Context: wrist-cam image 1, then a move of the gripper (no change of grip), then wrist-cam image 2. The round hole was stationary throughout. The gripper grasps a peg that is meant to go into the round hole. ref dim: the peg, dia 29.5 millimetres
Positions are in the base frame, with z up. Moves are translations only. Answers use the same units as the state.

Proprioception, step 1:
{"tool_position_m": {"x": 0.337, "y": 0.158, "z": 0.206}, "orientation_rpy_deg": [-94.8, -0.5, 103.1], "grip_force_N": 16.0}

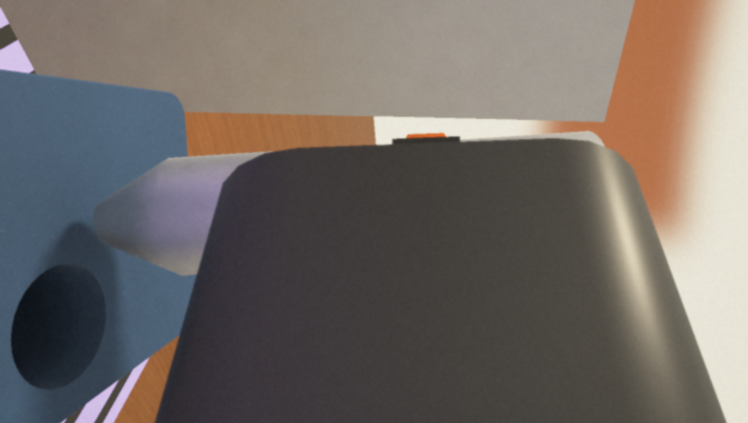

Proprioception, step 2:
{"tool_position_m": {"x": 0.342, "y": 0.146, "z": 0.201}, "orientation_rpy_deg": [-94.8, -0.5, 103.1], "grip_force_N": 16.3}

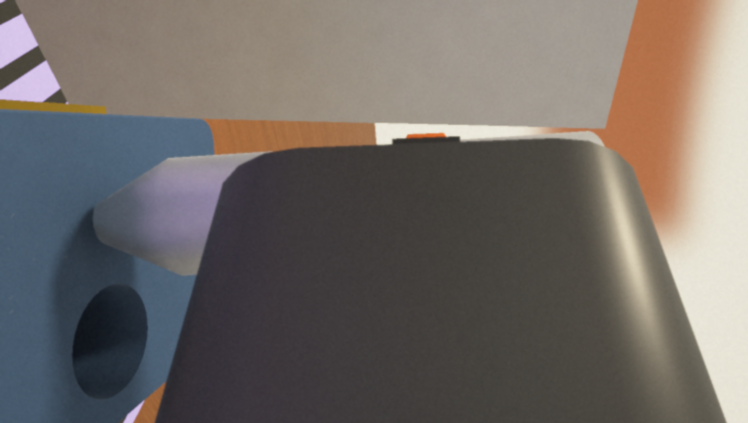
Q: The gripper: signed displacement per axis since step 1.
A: {"x": 0.005, "y": -0.012, "z": -0.005}
